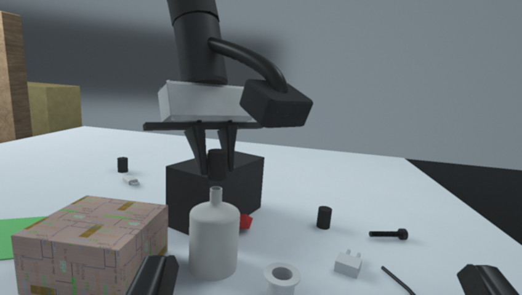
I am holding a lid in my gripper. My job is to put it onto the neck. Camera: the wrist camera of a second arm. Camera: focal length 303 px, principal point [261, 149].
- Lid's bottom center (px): [217, 177]
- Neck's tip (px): [216, 188]
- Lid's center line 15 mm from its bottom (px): [217, 163]
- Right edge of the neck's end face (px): [222, 188]
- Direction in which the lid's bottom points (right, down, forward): [-0.05, 0.97, 0.24]
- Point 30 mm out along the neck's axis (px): [217, 159]
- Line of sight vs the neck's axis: 69.1 degrees
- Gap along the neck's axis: 12 mm
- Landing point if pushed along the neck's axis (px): [216, 188]
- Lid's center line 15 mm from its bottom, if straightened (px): [217, 163]
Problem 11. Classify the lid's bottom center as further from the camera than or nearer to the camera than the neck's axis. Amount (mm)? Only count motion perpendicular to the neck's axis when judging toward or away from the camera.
Can't tell exactly from this view: somewhere between 7 mm nearer and 5 mm further. I'd look again from closer, or from another side.
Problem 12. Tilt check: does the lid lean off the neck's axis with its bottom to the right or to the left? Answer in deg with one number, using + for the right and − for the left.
1.3
